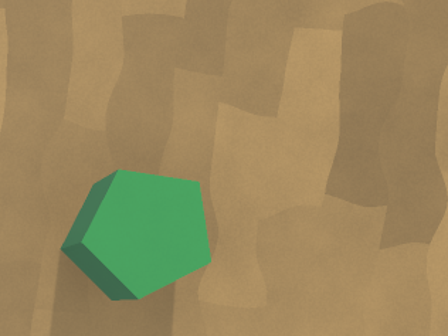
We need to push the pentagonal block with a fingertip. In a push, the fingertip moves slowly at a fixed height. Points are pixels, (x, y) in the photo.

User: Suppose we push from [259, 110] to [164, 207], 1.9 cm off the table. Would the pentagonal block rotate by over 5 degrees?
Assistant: No
